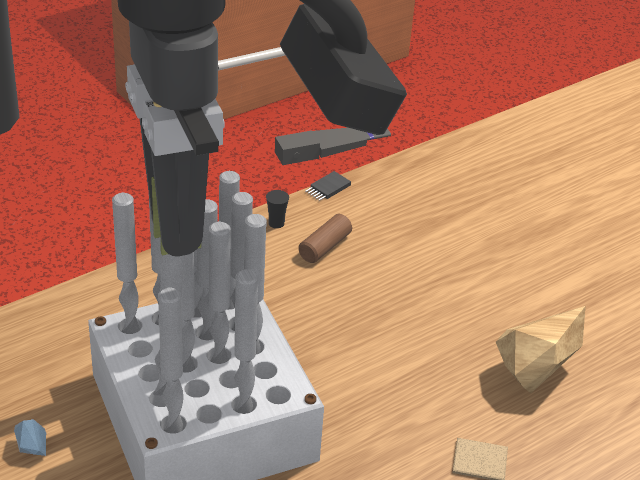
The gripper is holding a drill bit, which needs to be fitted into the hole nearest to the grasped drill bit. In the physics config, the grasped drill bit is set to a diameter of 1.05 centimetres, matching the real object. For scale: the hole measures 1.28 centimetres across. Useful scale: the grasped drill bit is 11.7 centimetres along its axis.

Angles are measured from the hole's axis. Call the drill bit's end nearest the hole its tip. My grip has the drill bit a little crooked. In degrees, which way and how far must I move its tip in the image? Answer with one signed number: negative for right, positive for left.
-5°
